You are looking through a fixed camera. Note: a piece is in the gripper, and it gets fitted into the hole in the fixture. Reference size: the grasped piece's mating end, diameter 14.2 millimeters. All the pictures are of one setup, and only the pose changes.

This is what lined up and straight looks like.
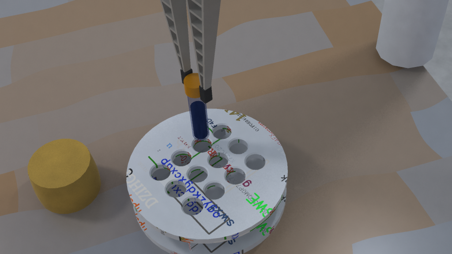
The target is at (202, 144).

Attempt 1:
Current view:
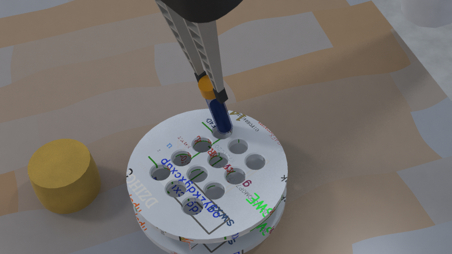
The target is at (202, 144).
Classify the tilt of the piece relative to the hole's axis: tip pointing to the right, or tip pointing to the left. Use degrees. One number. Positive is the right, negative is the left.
10
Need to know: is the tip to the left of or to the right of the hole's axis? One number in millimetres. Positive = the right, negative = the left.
21.4
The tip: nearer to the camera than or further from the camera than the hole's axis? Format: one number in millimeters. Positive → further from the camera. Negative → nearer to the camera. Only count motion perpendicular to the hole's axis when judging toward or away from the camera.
12.7
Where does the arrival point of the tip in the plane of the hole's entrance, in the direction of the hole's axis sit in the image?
(225, 130)
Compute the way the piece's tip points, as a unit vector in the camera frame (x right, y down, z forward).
[0.21, 0.56, 0.81]

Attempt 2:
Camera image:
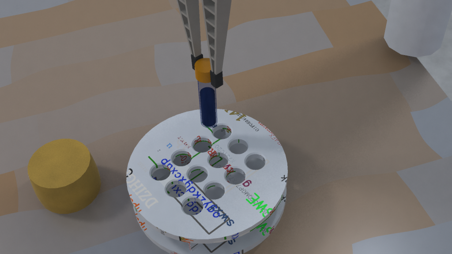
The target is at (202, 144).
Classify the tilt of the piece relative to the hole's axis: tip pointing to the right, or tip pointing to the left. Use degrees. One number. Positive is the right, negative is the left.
-2
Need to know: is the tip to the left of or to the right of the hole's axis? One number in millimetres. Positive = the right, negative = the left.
8.0
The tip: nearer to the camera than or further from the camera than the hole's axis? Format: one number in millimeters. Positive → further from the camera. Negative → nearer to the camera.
5.5
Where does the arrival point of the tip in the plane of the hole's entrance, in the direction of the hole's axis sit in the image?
(210, 138)
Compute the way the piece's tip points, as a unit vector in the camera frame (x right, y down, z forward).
[0.02, 0.68, 0.74]

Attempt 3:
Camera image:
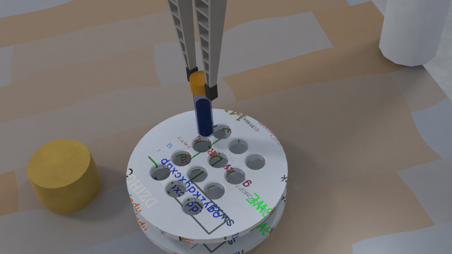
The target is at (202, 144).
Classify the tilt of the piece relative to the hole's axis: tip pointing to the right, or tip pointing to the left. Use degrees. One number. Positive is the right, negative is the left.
0
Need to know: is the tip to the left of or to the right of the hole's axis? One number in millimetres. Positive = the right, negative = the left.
4.4
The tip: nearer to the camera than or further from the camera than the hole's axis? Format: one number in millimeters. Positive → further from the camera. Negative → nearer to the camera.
3.1
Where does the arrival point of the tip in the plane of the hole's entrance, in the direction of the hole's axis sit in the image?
(206, 140)
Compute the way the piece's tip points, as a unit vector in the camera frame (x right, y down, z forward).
[0.05, 0.66, 0.75]

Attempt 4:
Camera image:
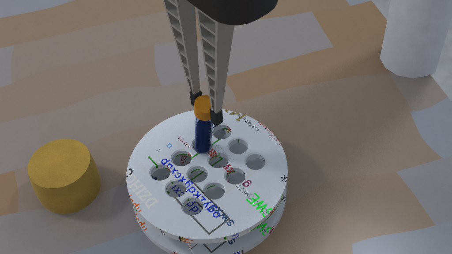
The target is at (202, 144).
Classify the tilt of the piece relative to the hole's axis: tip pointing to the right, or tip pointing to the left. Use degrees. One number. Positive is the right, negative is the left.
-5
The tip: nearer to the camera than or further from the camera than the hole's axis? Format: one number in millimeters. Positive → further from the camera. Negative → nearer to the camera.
-5.2
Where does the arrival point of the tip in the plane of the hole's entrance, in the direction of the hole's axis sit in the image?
(202, 148)
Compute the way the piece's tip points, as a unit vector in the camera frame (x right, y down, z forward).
[-0.06, 0.56, 0.83]

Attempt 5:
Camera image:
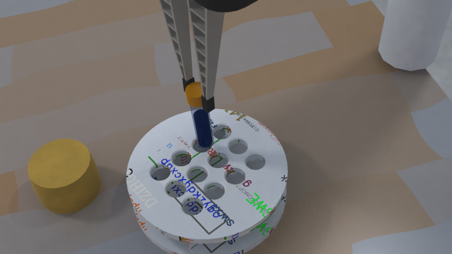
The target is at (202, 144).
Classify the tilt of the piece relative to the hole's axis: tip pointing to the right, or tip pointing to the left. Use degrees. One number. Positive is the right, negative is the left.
2
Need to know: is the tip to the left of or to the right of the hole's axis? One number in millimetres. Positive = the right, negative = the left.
3.2
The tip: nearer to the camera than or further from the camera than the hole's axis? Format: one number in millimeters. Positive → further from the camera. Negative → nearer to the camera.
-7.9
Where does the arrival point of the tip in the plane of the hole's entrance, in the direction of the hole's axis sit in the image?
(206, 150)
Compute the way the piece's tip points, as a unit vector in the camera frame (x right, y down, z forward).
[0.09, 0.65, 0.75]

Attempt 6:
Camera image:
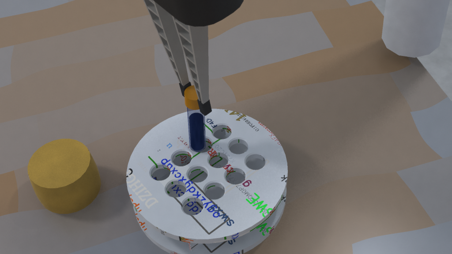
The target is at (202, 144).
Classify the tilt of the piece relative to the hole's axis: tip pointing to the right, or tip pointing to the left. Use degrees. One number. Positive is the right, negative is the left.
-3
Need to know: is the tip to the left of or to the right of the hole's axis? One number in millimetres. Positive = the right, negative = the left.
-4.1
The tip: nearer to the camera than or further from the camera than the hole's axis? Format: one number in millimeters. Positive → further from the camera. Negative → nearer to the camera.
-2.1
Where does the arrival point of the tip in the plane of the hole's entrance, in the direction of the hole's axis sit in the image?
(197, 146)
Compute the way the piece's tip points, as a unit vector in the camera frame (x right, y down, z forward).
[0.00, 0.68, 0.74]
